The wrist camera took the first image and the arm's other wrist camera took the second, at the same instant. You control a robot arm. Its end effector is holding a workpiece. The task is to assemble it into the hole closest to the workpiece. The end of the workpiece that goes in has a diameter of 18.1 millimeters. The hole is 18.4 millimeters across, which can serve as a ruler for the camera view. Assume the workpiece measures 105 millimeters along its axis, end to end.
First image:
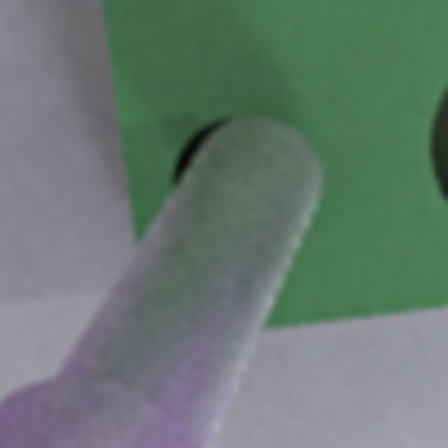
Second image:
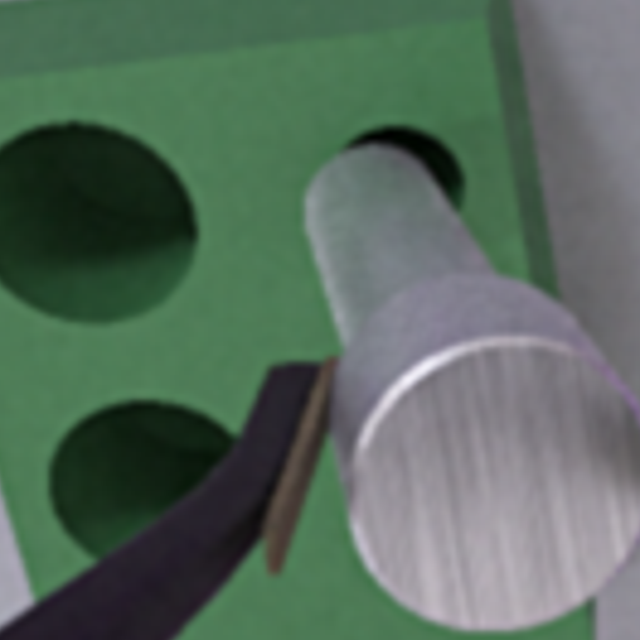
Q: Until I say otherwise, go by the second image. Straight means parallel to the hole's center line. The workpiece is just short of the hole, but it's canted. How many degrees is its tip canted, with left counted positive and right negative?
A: +9°

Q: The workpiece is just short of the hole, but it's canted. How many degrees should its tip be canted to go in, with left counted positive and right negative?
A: -9°

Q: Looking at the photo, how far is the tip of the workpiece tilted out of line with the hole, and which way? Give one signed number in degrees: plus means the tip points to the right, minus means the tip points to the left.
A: -9°

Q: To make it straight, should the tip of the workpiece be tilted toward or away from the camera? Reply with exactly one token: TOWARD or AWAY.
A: TOWARD

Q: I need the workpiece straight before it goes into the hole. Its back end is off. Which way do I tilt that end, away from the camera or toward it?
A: Away from the camera.

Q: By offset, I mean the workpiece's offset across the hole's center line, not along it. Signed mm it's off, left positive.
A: 3 mm

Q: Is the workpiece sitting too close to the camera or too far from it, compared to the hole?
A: Too far

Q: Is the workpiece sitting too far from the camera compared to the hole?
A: Yes
